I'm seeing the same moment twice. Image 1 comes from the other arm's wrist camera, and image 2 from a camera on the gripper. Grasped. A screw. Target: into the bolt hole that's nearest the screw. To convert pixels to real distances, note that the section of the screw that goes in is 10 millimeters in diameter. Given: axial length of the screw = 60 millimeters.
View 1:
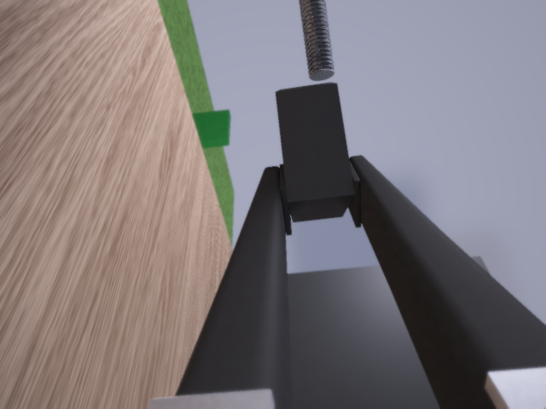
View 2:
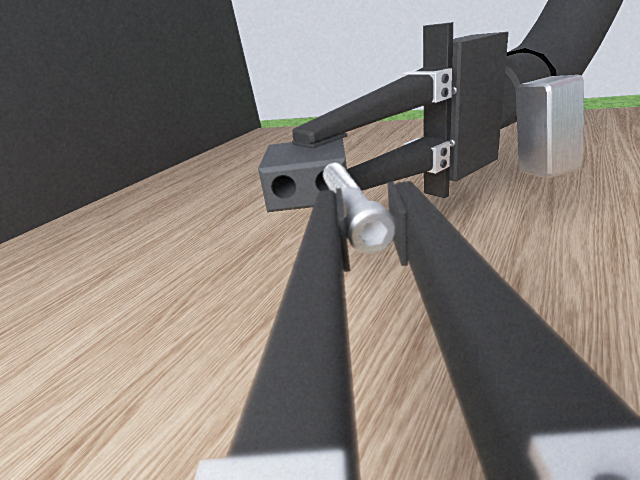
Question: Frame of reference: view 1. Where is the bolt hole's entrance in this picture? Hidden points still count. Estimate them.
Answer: (309, 95)

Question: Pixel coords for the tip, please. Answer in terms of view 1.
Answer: (321, 75)

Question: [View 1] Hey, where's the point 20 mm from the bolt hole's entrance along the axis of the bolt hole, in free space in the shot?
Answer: (303, 50)

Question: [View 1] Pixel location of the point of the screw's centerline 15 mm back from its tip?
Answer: (316, 37)

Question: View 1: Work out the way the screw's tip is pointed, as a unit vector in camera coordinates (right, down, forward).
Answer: [0.12, 0.99, -0.05]

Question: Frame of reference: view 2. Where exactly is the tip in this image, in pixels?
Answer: (334, 173)

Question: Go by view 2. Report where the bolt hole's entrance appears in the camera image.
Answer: (327, 181)

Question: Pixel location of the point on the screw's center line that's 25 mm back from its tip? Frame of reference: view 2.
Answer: (347, 193)

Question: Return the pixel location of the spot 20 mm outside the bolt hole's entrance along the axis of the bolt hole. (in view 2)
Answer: (328, 198)

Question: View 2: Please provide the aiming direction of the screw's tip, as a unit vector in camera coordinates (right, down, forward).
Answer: [-0.17, -0.45, 0.88]

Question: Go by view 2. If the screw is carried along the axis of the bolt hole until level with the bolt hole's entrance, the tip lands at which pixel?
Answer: (333, 169)

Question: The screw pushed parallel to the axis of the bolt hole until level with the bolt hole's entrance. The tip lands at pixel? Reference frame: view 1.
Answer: (323, 89)

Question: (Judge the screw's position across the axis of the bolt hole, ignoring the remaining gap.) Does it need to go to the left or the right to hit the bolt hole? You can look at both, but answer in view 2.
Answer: left

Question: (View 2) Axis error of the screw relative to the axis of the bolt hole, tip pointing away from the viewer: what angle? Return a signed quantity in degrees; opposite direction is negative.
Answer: 0

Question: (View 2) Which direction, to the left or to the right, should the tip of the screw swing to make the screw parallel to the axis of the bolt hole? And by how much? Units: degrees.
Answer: 10 degrees right

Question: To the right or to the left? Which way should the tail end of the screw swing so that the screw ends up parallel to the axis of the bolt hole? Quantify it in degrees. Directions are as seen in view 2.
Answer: 10 degrees left

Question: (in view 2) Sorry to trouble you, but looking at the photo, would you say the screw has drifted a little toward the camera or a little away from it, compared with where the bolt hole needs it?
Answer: toward

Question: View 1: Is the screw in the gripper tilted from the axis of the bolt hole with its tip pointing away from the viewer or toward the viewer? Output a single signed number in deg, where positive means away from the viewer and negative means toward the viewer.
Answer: 10

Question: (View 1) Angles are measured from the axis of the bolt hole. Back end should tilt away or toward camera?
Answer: away

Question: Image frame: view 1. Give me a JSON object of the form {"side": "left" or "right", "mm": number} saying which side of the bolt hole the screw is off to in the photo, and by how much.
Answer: {"side": "right", "mm": 5.7}

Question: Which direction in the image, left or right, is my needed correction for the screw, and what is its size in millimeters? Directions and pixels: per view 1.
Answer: Left, 5.7 mm
